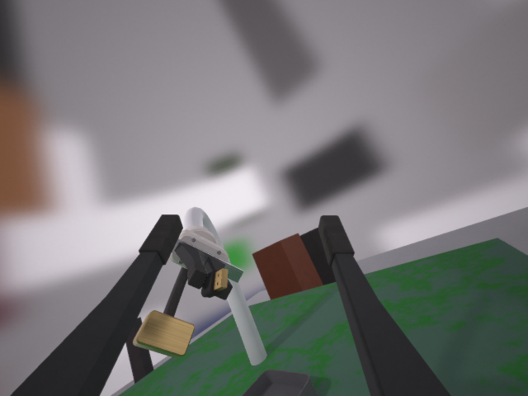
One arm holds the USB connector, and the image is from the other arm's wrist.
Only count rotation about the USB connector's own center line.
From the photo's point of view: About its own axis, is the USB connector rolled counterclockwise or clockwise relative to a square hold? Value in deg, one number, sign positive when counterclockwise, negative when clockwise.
16

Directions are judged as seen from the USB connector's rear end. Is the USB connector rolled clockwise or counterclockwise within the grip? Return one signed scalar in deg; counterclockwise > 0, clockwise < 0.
-16

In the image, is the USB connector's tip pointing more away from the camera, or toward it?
toward

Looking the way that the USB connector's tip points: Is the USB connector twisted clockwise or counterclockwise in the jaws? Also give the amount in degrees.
clockwise, 16°
